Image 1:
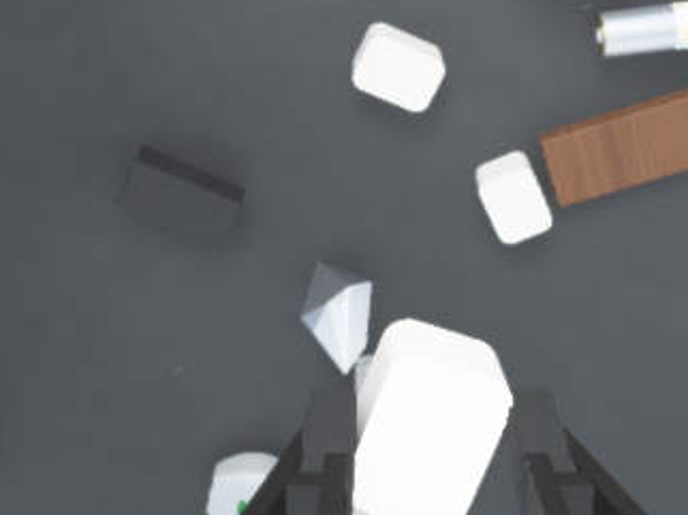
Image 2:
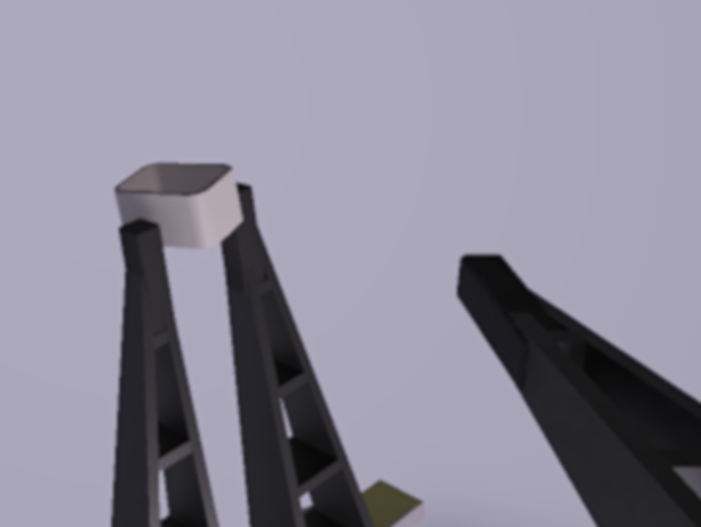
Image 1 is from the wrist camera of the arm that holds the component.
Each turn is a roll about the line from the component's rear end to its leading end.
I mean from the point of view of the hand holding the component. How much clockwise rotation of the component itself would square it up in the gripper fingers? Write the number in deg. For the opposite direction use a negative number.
-20.3
